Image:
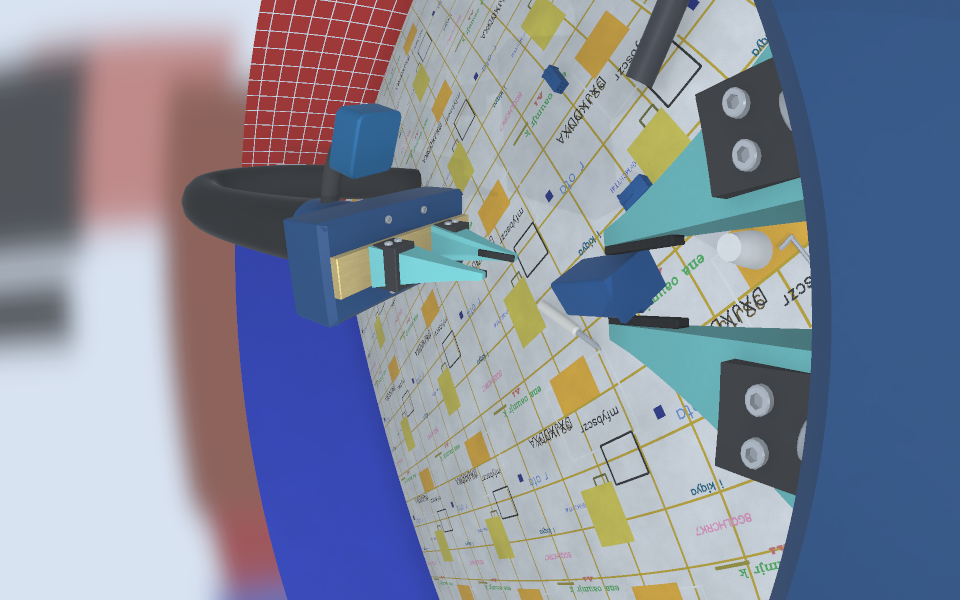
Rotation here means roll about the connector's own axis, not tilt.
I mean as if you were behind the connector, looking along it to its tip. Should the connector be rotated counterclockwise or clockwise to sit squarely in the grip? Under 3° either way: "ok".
clockwise
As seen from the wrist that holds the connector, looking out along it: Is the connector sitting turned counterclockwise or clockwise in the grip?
counterclockwise
